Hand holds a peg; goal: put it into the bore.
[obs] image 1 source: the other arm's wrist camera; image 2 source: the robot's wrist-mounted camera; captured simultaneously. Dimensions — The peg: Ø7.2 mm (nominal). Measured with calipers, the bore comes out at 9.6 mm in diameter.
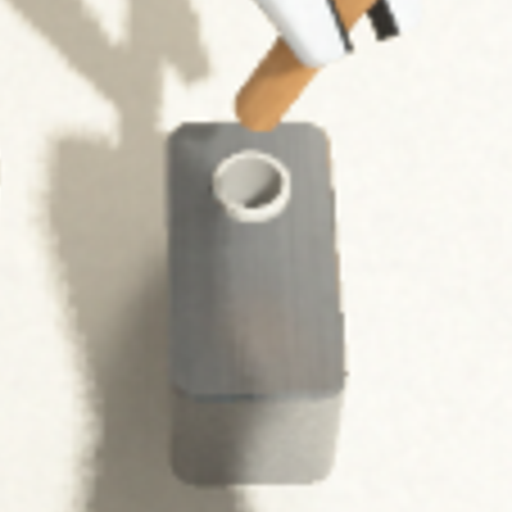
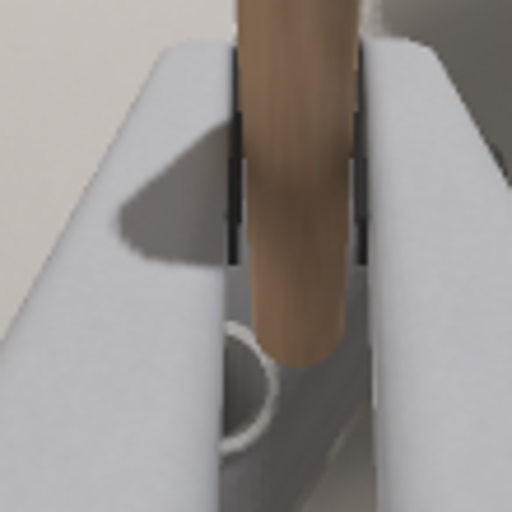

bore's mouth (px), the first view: (251,182)
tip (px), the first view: (256,109)
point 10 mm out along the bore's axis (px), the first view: (253,143)
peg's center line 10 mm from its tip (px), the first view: (283,74)
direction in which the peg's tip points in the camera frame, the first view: [-0.40, 0.54, 0.74]
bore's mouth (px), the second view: (215,386)
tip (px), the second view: (297,323)
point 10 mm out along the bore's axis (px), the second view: (237,376)
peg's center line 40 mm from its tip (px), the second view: (297,59)
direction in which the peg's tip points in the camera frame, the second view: [0.00, 0.59, 0.81]
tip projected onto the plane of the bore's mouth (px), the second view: (239,352)
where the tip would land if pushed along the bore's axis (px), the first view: (251,202)

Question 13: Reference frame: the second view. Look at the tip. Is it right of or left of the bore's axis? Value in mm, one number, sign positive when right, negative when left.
2

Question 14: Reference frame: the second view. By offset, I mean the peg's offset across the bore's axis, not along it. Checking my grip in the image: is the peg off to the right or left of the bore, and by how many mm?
Right, 2 mm

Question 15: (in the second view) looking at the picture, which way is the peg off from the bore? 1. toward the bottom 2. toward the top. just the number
2

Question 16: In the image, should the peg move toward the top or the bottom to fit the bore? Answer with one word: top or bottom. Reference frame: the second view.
bottom

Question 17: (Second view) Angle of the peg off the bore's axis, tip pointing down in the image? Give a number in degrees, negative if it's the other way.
16

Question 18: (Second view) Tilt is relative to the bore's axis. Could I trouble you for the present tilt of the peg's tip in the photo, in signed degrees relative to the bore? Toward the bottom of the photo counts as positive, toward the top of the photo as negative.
+16°

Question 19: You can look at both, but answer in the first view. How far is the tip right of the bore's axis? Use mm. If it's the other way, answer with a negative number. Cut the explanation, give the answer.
0
